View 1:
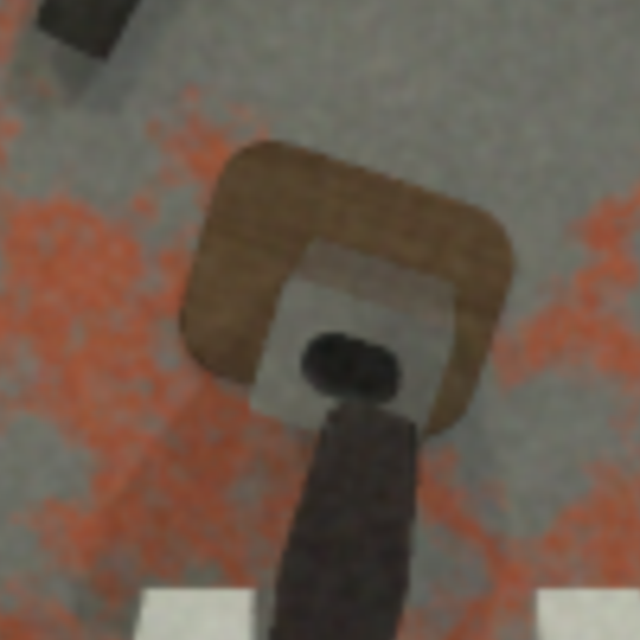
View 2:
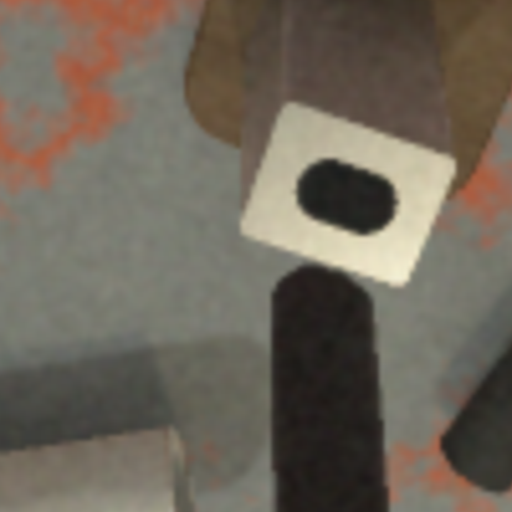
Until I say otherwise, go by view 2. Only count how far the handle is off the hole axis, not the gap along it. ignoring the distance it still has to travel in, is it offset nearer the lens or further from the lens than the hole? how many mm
nearer the lens, 3 mm
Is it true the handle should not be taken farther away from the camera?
No
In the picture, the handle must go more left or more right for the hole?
More right
